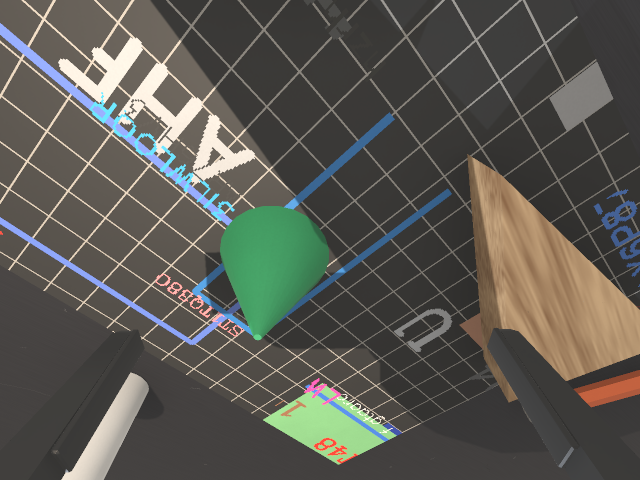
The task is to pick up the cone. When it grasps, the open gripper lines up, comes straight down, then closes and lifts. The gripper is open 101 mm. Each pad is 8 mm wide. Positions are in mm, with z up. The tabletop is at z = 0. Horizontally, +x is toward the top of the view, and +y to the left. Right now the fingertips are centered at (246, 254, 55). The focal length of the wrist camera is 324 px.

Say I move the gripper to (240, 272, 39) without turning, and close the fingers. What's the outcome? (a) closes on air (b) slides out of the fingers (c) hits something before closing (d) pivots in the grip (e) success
e

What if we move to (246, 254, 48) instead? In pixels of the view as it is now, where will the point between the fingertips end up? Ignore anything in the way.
(316, 320)

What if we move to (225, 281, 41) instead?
(242, 351)
